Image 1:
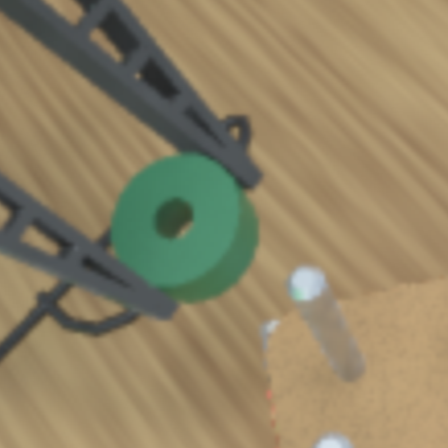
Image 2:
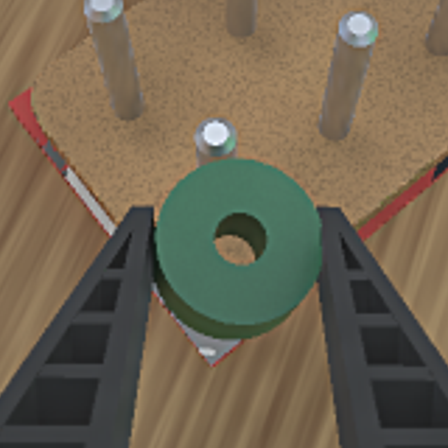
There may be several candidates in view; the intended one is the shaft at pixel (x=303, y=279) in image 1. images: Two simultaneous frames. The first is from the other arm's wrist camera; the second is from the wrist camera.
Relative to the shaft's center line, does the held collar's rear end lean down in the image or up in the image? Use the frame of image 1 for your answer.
down
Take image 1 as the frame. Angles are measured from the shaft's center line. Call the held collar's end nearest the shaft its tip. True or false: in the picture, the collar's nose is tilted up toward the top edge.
True
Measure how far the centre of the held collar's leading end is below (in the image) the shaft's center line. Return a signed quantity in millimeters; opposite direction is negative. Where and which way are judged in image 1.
-9
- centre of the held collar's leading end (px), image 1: [197, 239]
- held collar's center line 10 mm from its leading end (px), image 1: [180, 224]
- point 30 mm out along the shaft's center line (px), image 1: [268, 213]
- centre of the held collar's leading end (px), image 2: [230, 259]
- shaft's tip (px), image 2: [215, 133]
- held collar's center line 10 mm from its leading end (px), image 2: [237, 244]
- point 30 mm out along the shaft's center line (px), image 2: [212, 69]
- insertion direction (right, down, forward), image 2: [0.01, 0.43, 0.90]
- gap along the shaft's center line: 2 mm
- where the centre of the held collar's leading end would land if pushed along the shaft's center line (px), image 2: [230, 263]
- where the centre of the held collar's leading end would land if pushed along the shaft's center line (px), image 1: [200, 244]
